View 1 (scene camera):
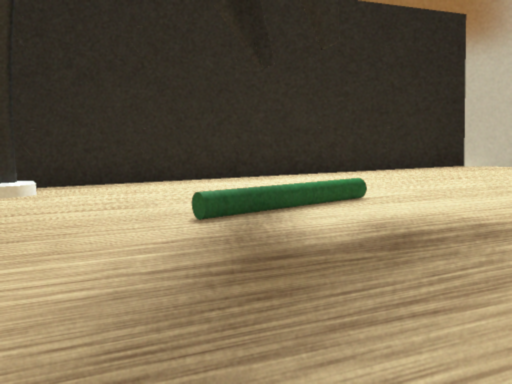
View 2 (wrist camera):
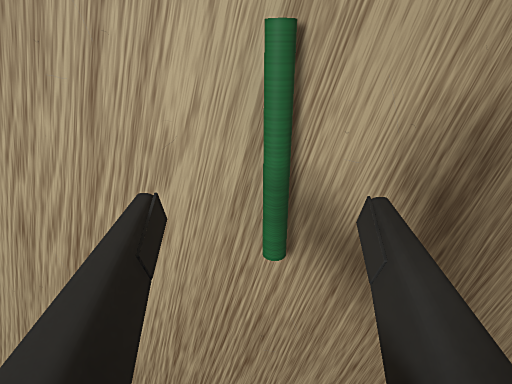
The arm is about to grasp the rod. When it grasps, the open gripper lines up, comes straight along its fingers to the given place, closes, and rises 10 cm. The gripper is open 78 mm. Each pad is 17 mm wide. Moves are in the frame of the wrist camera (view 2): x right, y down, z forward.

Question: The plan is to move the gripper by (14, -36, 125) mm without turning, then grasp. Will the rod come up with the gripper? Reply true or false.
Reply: true
